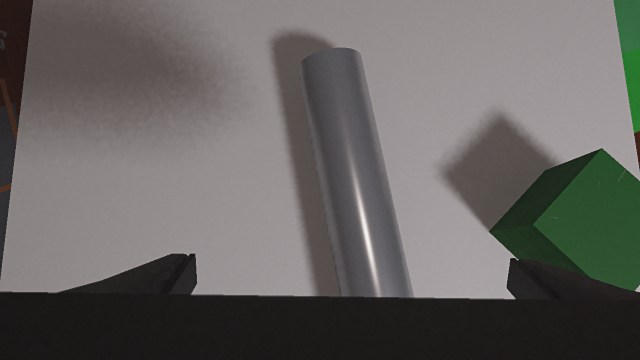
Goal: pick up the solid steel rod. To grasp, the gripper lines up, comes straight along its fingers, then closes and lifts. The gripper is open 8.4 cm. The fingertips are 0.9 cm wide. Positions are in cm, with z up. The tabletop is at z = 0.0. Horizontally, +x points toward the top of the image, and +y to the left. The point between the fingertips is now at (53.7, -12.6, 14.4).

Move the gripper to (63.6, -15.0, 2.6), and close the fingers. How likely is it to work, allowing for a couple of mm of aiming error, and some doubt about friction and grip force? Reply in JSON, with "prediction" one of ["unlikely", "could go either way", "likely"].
{"prediction": "unlikely"}

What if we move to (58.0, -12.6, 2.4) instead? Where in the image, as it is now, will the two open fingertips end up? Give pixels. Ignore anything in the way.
(257, 184) and (406, 187)
